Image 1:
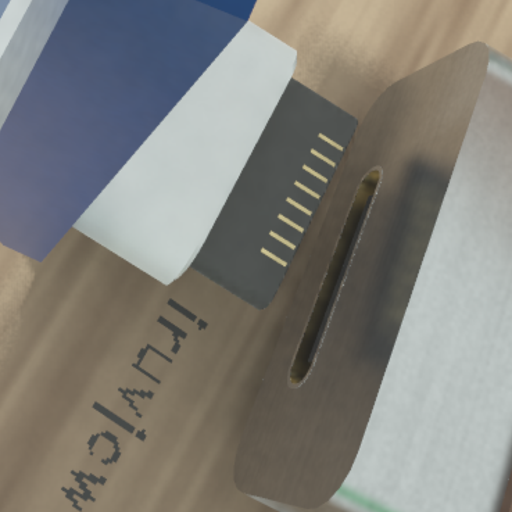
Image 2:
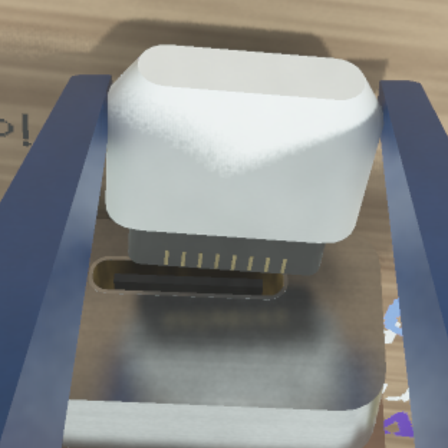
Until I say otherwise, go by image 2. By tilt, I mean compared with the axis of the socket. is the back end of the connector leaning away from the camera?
yes
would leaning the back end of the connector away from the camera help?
no
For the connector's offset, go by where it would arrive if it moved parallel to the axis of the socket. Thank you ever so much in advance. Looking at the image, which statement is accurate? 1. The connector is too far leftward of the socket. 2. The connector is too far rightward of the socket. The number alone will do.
2
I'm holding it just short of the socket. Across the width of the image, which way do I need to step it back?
To the left.
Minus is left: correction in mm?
-5.5 mm
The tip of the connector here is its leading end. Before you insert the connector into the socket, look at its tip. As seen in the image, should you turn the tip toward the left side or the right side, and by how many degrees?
The right side, 5 degrees
